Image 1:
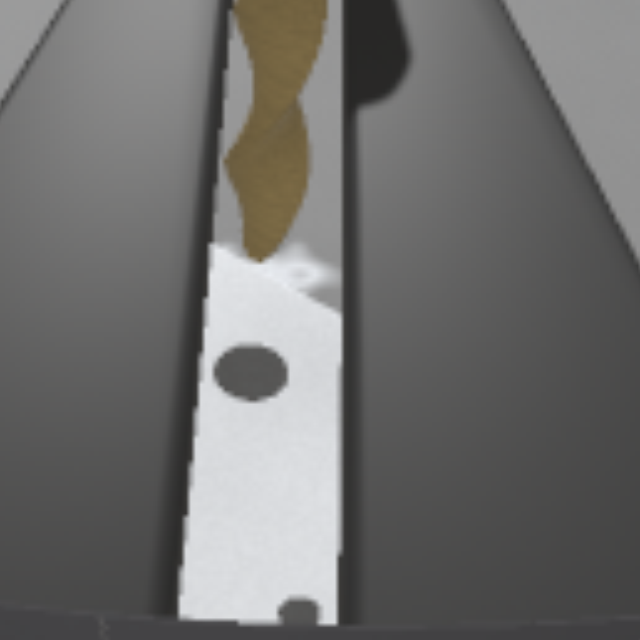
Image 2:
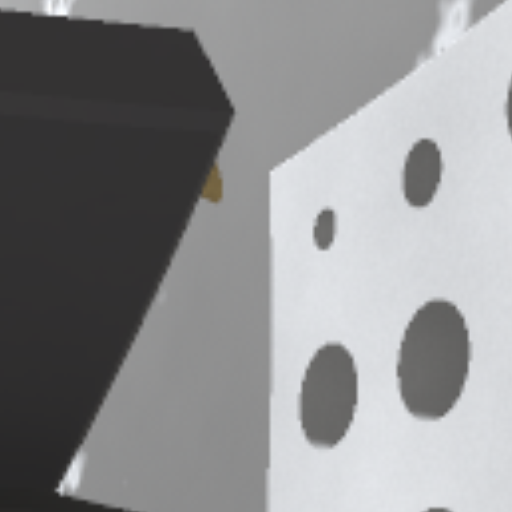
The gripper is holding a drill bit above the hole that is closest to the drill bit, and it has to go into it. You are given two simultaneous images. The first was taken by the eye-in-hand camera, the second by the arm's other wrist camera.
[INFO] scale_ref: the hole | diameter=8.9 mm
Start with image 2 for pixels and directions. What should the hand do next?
Shift the drill bit 2.4 mm up in the image and 2.6 mm away from the camera. Then push it straight in.
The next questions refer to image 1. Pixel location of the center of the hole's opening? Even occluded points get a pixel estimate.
(251, 372)
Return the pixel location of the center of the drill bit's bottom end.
(260, 232)
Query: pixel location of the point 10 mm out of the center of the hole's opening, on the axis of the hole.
(255, 325)
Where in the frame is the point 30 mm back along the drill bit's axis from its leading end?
(278, 32)
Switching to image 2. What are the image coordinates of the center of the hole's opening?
(421, 173)
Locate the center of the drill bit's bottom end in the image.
(210, 177)
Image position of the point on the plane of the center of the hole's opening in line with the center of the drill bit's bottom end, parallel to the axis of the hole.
(430, 192)
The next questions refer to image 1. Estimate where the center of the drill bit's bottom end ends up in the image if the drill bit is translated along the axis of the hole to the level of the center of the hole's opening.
(245, 394)
